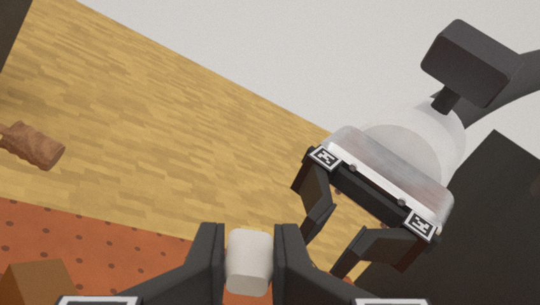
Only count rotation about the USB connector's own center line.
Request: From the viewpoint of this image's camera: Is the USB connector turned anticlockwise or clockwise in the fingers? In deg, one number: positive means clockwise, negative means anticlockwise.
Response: 7
